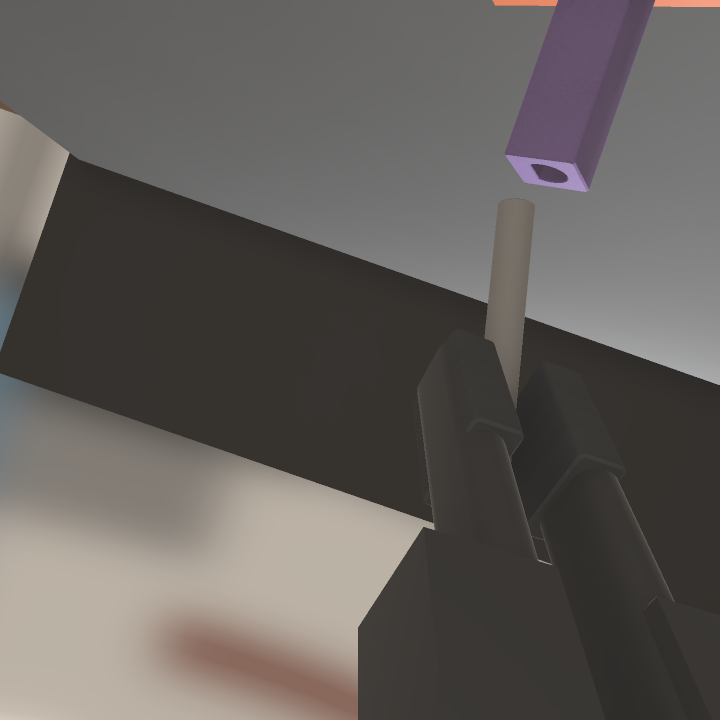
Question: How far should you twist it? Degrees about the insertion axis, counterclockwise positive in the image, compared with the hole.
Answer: -19
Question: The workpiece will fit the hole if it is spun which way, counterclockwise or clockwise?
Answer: clockwise
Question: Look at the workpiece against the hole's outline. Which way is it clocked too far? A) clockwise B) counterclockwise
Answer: B
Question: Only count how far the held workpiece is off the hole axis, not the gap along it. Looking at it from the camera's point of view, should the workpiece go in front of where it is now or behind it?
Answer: behind
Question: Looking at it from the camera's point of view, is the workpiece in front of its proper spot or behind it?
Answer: front
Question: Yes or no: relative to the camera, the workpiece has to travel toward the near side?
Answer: No
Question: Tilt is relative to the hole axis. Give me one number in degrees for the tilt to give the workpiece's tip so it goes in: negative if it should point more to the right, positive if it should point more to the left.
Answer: -13°
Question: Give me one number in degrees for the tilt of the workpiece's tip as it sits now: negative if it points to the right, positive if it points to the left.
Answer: +13°
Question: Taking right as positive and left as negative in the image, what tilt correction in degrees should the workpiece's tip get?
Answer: 13°
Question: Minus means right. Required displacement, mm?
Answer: -4 mm
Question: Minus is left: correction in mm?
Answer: 4 mm
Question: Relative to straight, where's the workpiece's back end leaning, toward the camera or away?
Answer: It's leaning toward the camera.
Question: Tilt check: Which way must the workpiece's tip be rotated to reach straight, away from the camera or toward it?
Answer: The tip must be rotated 6° toward the camera.
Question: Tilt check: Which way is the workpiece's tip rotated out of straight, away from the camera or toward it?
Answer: The tip is rotated 6° away from the camera.
